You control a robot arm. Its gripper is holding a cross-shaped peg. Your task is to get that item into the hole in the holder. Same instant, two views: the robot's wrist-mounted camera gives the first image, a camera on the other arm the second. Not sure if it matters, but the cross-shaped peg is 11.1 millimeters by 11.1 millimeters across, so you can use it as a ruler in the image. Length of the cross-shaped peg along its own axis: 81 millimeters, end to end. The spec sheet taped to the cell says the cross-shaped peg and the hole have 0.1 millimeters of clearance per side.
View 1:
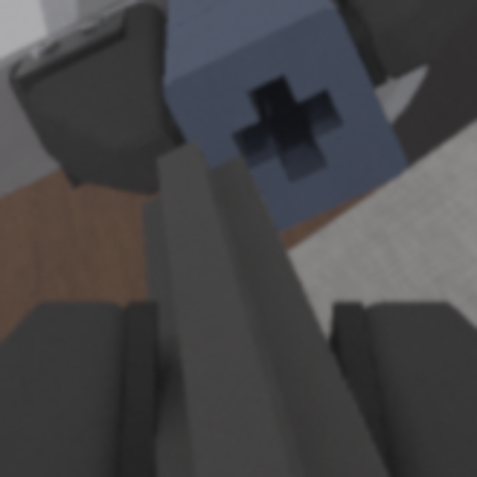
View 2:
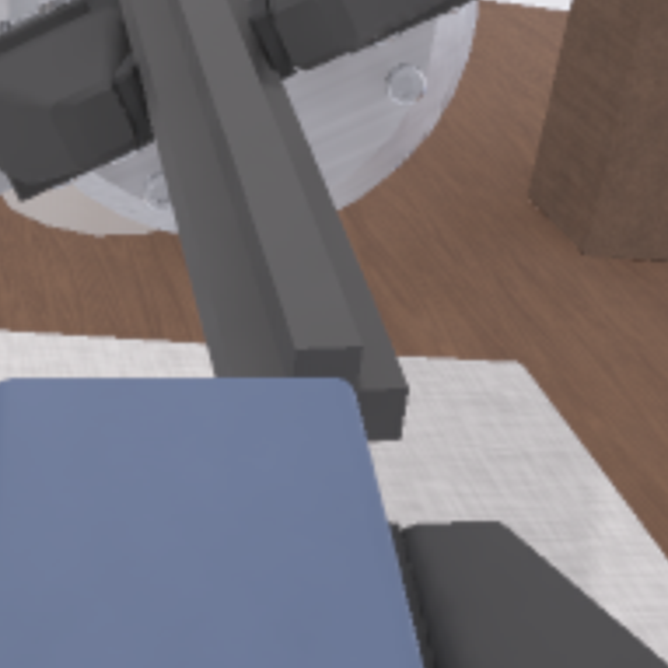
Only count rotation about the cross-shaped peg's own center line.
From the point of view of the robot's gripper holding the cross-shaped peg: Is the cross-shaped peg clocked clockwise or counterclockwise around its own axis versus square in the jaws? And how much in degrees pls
27 degrees counterclockwise

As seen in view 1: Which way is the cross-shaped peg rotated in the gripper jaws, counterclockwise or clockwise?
Counterclockwise

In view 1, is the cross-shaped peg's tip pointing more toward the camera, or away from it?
Away
